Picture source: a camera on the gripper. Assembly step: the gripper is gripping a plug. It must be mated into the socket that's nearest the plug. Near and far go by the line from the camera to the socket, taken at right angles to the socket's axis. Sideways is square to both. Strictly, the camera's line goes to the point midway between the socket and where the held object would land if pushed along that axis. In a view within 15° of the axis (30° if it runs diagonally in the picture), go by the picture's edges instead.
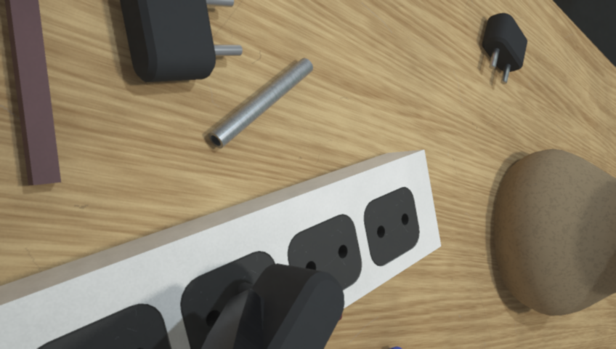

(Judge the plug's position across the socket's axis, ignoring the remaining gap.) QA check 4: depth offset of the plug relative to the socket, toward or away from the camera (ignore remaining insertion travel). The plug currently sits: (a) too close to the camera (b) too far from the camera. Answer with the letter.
a

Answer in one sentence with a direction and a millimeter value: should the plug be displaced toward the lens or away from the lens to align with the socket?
It should be displaced 3 mm away from the lens.

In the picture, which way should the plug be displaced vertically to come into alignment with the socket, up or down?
Up

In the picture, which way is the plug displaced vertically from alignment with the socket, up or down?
Down

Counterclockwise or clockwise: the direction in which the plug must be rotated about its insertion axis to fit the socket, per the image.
clockwise
